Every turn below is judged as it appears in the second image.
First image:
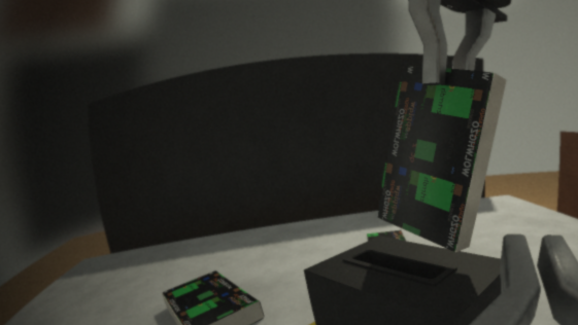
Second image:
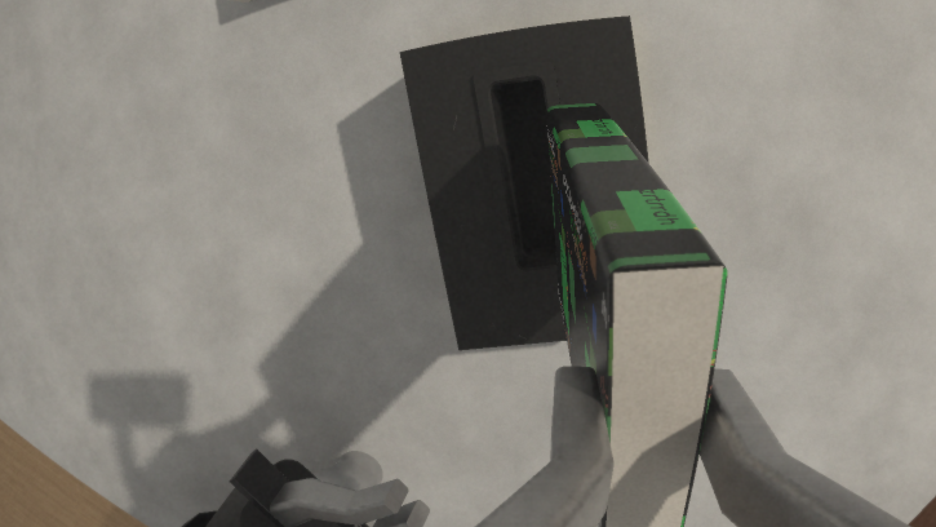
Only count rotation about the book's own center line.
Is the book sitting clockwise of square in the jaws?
No
